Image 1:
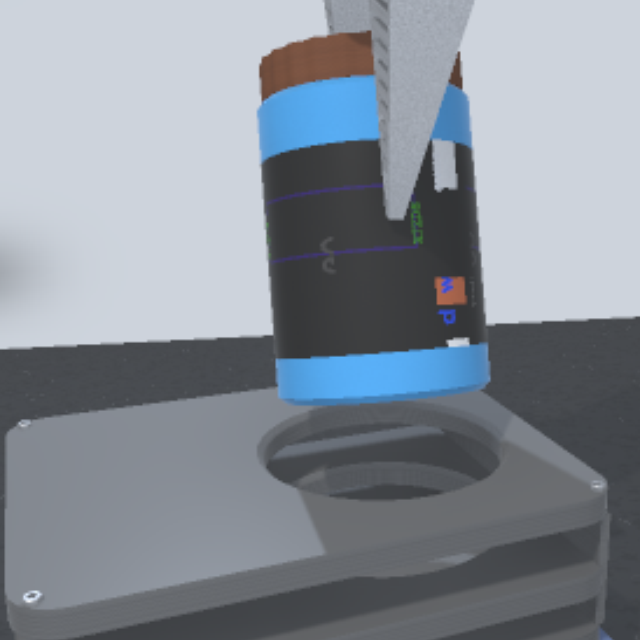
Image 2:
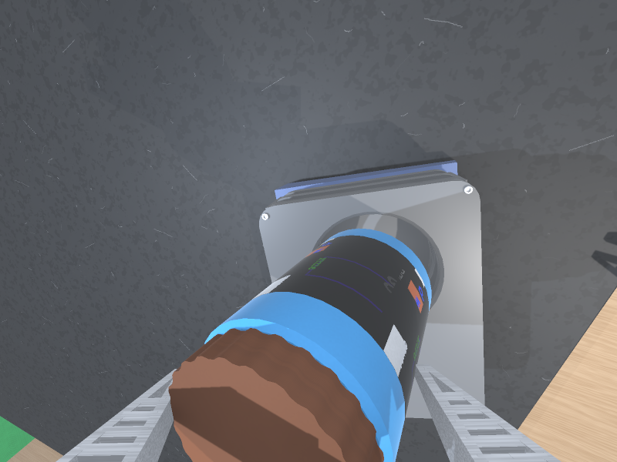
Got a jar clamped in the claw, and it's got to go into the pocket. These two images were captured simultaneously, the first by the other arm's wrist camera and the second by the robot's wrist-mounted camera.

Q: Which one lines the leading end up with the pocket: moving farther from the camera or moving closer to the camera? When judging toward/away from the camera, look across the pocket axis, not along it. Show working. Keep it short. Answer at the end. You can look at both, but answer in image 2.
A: Image 2: leading end at [367, 284], pocket at [373, 275]
Image 1: leading end at [385, 394], pocket at [383, 443]
Let g be the gap along the axis, d the offset away from image 2's camera, and s the offset to the right in image 2
s ≈ -3.5 mm
In image 2 it looks 5.0 mm out along the axis: 0.44 g + 0.9 d + 0.02 s = 5.0
In image 1 it looks 14.9 mm out along the axis: 0.92 g - 0.1 d - 0.38 s = 14.9
Solving: g = 14.6 mm, d = -1.5 mm
Final answer: Farther

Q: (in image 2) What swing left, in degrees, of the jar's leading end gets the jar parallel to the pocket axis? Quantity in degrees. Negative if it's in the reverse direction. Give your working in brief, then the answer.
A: Leading end at [367, 284]
50 mm back along its center line: [330, 340]
If it were straight, that would be at [366, 347]
The difference has a component of 36.7 px left
At about 2.62 px/mm, that's 36.7 / 2.62 = 14.0 mm
Its tail end leans asin(14.0 / 50) = 16° that way, so its leading end points right
Final answer: 16
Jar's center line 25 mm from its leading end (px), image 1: [379, 311]
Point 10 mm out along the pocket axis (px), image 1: [383, 412]
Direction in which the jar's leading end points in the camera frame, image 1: [0.08, 1.00, -0.01]
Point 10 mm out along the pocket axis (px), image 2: [373, 283]
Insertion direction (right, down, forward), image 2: [0.20, -0.30, 0.93]
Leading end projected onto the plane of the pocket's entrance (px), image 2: [367, 272]
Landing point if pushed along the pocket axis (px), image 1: [385, 439]

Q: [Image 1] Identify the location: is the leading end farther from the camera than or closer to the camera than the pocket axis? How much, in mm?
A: 3.7 mm farther

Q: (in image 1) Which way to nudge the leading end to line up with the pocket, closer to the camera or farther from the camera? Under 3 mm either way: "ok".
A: Closer
